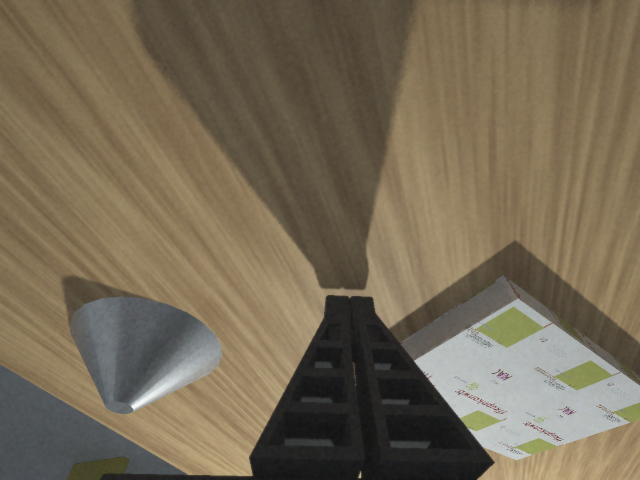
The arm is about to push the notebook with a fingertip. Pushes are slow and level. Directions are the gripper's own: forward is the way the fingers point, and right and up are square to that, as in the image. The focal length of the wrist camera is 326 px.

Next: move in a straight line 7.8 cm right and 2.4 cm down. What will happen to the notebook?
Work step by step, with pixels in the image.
The push goes from [348, 305] to [510, 344].
In the image, it goes mostly right.
The center of mass is at [511, 391].
The push's line passes above the center of mass.
Pushing right, above the center of mass, turns it clockwise.
Answer: It slides, and turns clockwise by about 15° (seen from above).

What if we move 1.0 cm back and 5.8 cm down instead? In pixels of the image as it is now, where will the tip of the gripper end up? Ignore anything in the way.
[337, 397]
